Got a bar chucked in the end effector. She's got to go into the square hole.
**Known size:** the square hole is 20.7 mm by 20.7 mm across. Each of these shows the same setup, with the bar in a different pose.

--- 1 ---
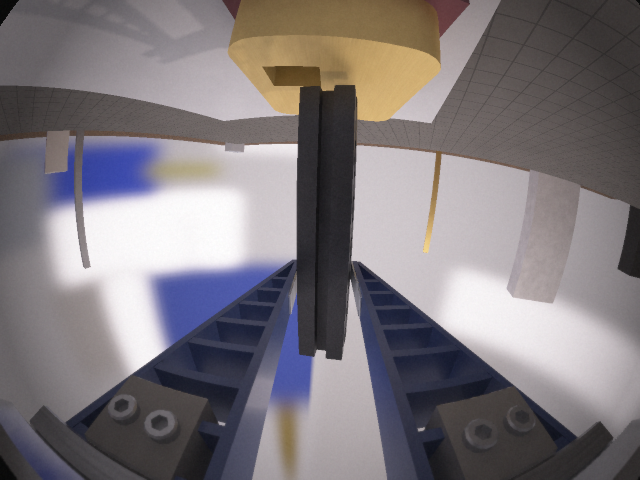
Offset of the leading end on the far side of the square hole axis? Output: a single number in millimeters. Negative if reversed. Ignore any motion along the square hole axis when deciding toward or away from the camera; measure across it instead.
1
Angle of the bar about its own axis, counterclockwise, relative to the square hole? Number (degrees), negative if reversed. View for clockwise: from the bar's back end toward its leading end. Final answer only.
9.1
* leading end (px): (331,94)
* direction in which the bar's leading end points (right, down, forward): [0.03, -0.97, -0.25]

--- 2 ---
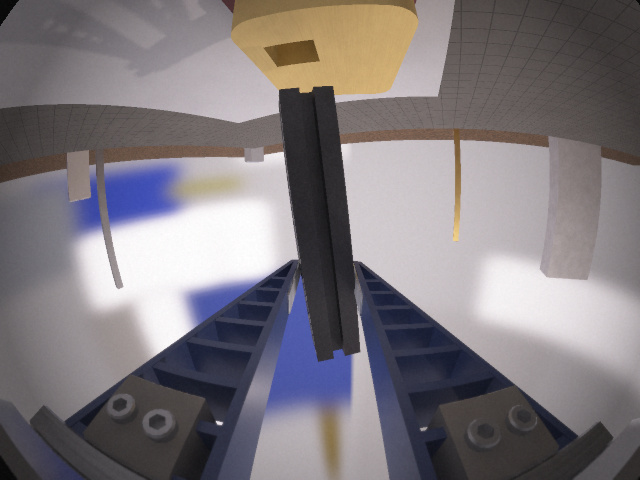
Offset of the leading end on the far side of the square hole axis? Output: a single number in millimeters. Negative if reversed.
-4
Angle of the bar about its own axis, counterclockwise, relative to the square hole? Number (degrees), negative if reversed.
-16.8
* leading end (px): (303,96)
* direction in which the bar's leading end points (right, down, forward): [-0.12, -0.97, -0.23]

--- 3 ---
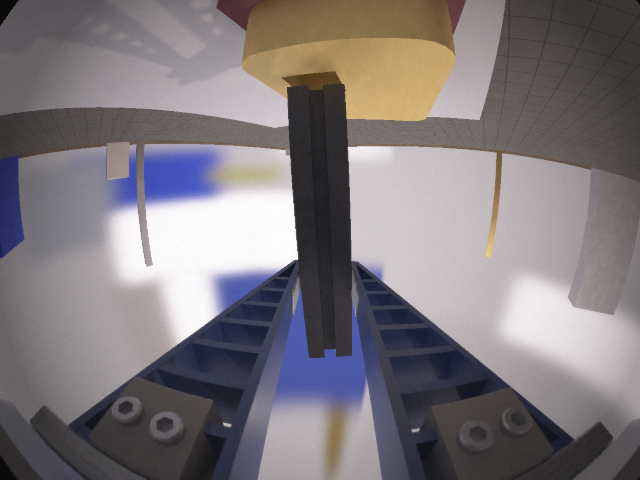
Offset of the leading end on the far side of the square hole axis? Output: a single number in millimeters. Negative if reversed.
-2
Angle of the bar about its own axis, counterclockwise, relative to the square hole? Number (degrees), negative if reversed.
-16.7
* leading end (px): (316,93)
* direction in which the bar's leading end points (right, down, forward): [-0.05, -0.96, -0.28]

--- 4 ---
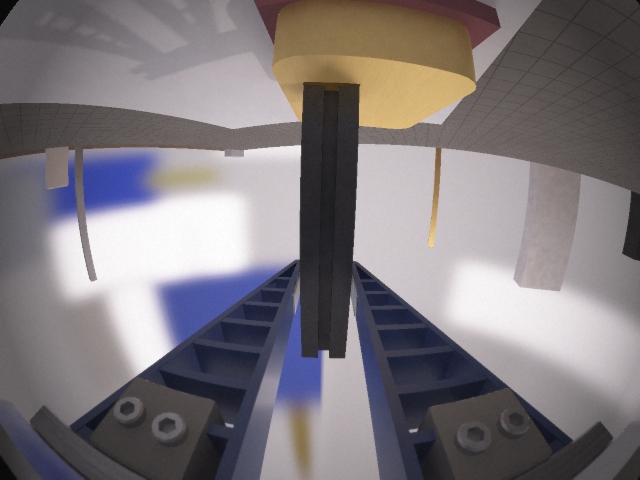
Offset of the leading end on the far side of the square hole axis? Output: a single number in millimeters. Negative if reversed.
0
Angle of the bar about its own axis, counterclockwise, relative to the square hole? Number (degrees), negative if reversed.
0.0
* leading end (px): (331,94)
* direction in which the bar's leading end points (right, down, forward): [0.03, -0.97, -0.25]

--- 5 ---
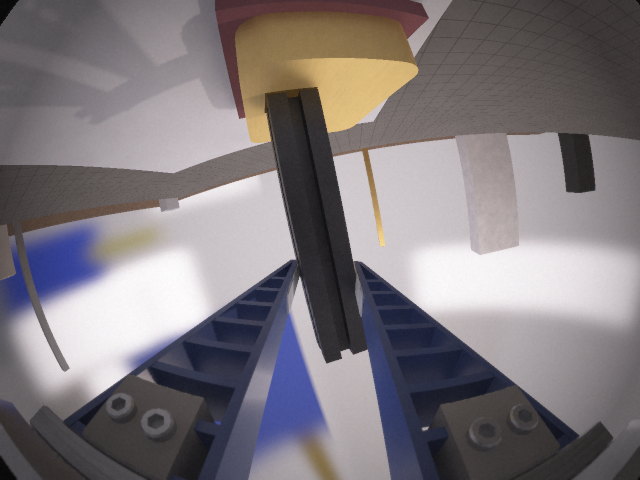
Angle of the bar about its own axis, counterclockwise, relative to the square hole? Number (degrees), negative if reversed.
0.0
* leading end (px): (290,101)
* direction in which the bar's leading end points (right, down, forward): [-0.20, -0.97, -0.17]

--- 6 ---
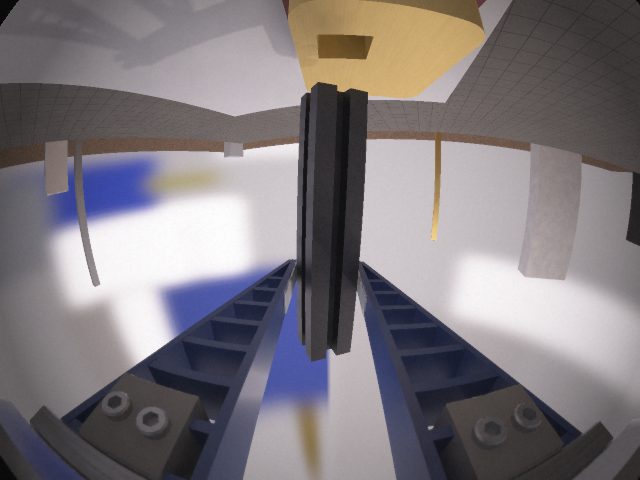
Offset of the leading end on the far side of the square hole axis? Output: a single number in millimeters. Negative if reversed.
3
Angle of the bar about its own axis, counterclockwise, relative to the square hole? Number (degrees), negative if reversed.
-23.1
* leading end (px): (332,94)
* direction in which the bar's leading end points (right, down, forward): [0.04, -0.97, -0.26]
